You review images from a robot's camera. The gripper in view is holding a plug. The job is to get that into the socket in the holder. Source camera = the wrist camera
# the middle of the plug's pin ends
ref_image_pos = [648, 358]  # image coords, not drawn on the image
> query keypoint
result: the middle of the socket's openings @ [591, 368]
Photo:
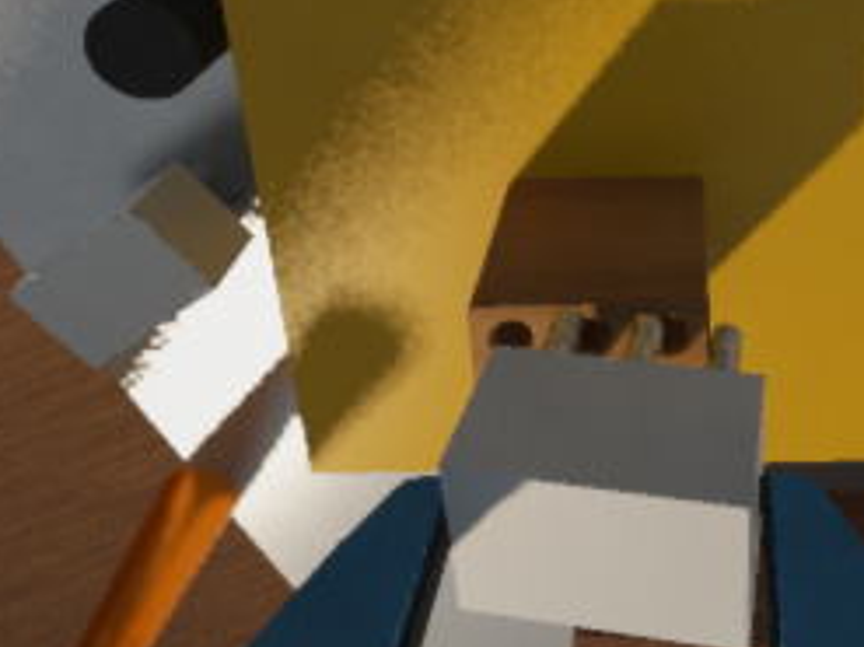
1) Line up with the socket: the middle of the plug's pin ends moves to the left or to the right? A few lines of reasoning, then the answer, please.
Leading end at [648, 358], socket at [591, 368]
Gap along the axis ≈ 4.4 mm
Pushed straight in, it lands at [650, 336]
Its miss has a component of 55.4 px to the right
Scale that way ≈ 6.37 px/mm
Offset = 55.4 / 6.37 = 8.7 mm
Answer: Left

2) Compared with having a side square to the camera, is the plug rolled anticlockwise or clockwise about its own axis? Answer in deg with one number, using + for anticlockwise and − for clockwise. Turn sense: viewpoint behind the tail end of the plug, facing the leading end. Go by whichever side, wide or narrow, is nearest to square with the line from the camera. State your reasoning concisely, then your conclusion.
Across its leading end, its midline runs from [561, 348] to [738, 367]
Square to the camera, that would run from [562, 333] to [735, 382]
So it's rolled about 13° anticlockwise
Answer: 13

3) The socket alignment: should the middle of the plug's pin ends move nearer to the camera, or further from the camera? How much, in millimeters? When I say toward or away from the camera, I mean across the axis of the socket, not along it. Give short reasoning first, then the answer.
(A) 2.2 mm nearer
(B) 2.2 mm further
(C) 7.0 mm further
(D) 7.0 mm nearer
Leading end at [648, 358], socket at [591, 368]
Gap along the axis ≈ 4.4 mm
Pushed straight in, it lands at [650, 336]
Its miss has a component of 35.7 px nearer to the camera
Scale that way ≈ 5.1 px/mm
Offset = 35.7 / 5.1 = 7.0 mm
Answer: C

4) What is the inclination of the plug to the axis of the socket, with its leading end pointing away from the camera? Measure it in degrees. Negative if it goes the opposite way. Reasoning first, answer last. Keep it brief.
If it were straight, the plug would be seen about 44° from end-on
It's seen about 47° from end-on
Its tail end leans 47 - 44 = 3° further from the camera, so its leading end points nearer to the camera
Answer: -3

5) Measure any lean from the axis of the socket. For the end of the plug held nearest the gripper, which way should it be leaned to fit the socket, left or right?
right
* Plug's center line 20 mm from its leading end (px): [617, 478]
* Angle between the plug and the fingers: 8°
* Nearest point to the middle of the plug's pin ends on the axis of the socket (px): [588, 391]
